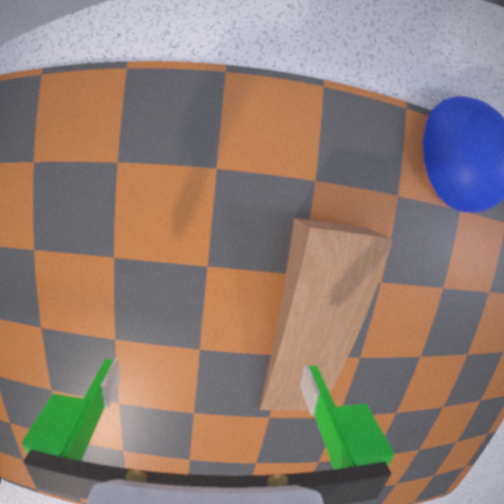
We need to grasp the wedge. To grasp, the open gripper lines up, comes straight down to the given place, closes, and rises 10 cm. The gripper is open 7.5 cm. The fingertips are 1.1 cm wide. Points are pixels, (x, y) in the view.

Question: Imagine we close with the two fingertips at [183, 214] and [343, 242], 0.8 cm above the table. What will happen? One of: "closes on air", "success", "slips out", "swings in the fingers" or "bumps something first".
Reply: bumps something first
